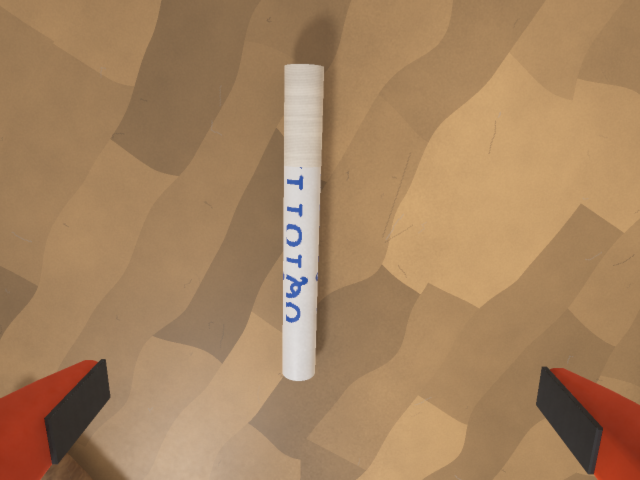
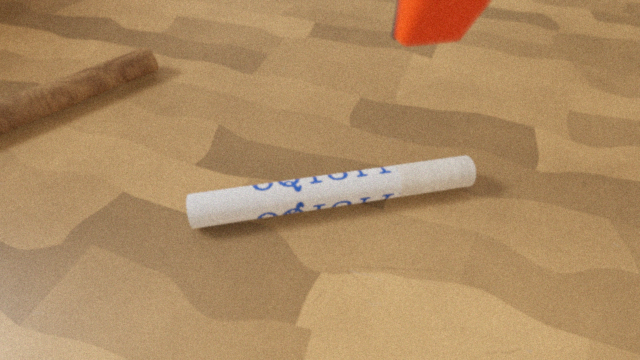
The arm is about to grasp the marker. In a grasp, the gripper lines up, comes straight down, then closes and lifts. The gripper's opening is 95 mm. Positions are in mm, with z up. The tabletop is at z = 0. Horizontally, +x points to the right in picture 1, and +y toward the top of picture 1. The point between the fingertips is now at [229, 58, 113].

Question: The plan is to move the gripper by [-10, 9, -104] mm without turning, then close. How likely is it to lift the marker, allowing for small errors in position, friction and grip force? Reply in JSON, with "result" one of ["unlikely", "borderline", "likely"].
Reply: {"result": "borderline"}
